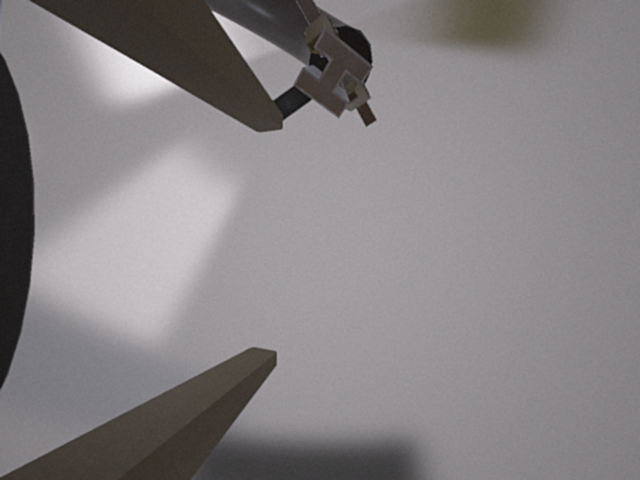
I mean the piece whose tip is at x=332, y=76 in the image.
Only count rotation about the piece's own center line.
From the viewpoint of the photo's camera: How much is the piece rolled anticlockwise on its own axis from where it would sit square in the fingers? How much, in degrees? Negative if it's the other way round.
23
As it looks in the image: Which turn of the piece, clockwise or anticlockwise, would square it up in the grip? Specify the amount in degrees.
23° clockwise
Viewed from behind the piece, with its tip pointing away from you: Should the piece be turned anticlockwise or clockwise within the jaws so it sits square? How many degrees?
23° anticlockwise
